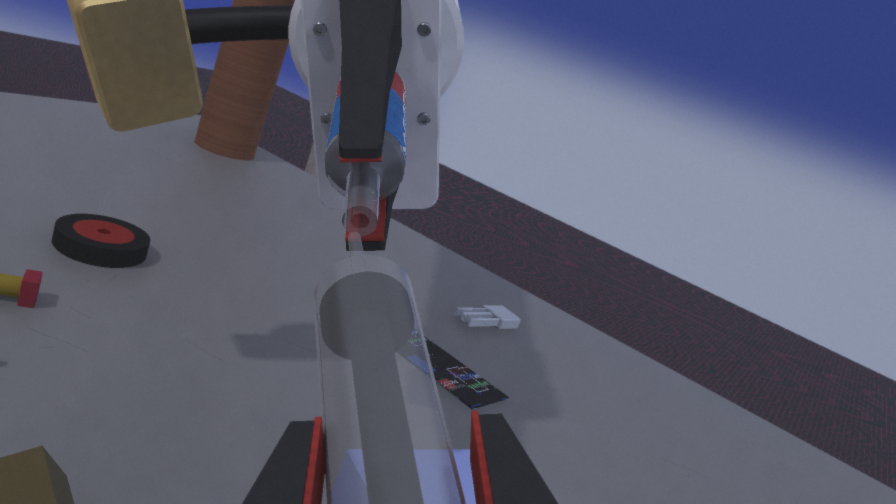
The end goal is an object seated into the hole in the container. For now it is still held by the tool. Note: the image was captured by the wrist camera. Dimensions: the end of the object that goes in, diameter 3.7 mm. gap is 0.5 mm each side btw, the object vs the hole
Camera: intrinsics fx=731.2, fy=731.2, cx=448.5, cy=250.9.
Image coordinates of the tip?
(354, 236)

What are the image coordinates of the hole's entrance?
(360, 221)

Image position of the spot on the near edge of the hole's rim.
(360, 213)

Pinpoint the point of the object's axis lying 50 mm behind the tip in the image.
(377, 382)

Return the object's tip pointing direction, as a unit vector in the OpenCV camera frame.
[-0.19, -0.56, 0.81]

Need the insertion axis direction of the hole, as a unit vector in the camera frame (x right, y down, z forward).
[-0.05, -0.57, 0.82]

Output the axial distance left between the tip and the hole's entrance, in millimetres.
9.5 mm

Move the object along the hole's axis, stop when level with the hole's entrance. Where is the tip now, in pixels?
(356, 215)

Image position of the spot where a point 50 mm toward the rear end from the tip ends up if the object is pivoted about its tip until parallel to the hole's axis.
(339, 386)

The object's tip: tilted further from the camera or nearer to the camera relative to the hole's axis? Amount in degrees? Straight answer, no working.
further, 1°

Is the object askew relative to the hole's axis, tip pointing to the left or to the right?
left

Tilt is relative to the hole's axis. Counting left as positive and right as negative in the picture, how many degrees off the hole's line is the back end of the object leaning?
-8°

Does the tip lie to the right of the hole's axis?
no

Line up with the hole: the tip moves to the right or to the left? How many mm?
right, 1.1 mm

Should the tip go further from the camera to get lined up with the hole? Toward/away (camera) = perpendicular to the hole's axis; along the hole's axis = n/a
yes

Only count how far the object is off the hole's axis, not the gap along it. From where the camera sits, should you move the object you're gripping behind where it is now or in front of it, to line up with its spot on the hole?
Behind
